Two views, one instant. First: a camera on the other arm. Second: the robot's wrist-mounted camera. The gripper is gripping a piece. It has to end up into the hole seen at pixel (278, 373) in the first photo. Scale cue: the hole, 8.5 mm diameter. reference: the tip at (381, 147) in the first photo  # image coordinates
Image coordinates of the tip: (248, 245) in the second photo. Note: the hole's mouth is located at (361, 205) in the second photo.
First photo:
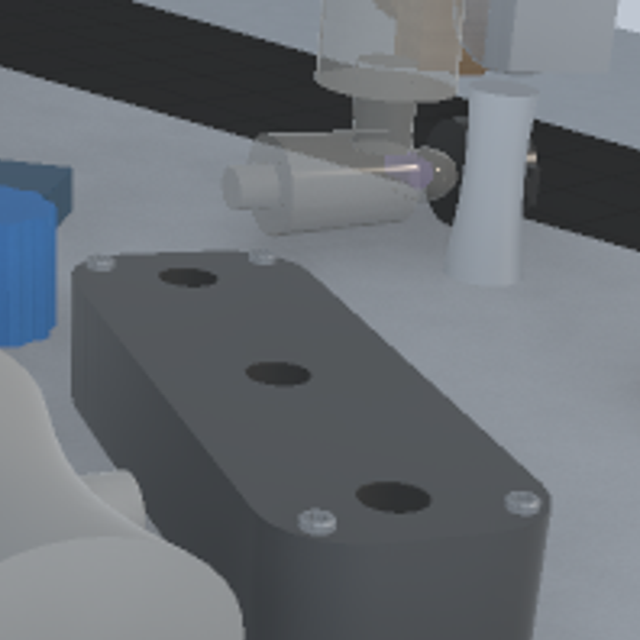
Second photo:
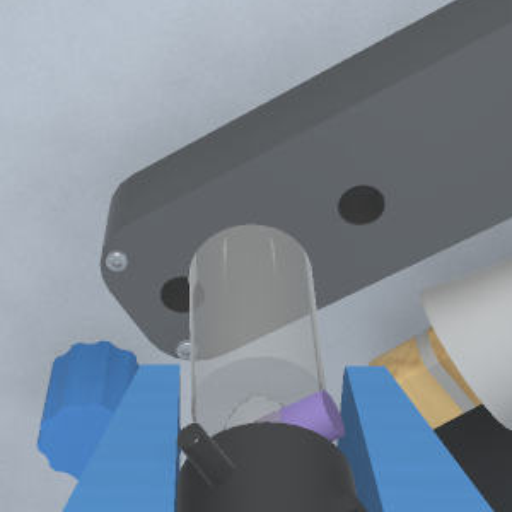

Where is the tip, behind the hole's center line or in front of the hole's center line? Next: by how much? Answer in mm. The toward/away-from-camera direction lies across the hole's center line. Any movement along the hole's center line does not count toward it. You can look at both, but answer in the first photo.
20.8 mm behind
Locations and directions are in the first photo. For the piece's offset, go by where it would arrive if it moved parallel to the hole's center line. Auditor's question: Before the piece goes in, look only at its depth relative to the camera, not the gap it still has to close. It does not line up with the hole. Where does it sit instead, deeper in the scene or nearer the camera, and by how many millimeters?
Deeper in the scene, 20.8 mm
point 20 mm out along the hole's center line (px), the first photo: (287, 221)
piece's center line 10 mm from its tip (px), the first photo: (387, 70)
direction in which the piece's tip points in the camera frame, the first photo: [-0.09, 0.84, 0.54]
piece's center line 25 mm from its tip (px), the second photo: (255, 349)
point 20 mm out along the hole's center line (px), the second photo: (378, 268)
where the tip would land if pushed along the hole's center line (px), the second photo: (242, 168)
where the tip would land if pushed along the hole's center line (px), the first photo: (366, 328)
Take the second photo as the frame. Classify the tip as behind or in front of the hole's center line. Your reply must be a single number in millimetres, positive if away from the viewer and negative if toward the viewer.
-12.1
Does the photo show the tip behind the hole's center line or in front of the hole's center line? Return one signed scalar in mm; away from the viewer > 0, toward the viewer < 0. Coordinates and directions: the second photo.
-12.1
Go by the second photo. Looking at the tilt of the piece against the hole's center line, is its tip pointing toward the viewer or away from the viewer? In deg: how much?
0°
